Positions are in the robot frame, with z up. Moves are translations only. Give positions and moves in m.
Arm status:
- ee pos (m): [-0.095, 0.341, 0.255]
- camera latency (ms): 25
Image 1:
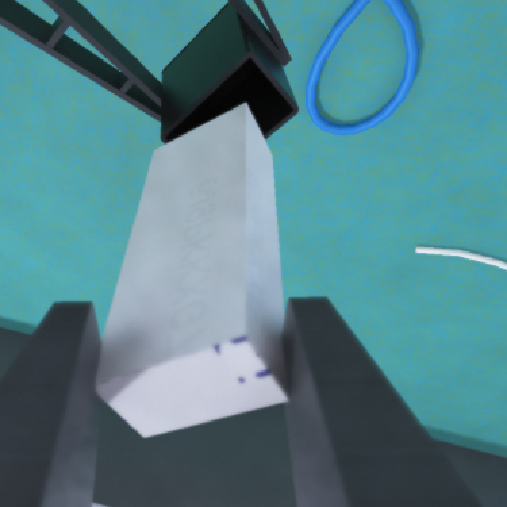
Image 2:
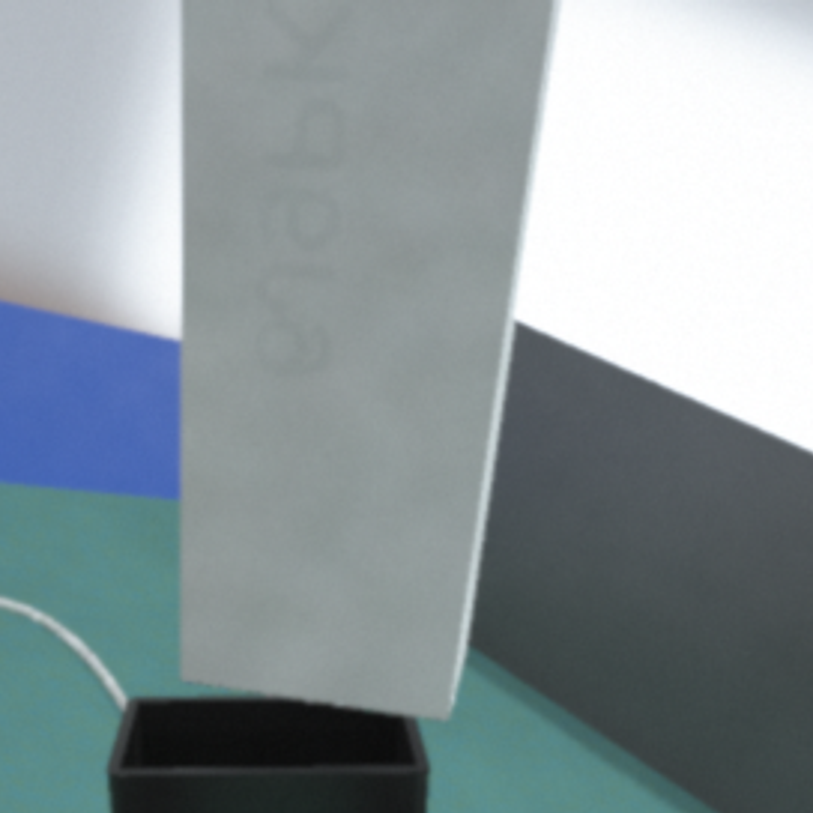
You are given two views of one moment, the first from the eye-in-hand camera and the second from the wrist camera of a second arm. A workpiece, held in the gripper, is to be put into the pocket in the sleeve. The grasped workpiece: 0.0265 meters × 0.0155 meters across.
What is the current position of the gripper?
[-0.095, 0.341, 0.255]

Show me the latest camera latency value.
25 ms

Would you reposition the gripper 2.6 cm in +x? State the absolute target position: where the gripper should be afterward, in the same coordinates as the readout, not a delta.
[-0.069, 0.341, 0.255]
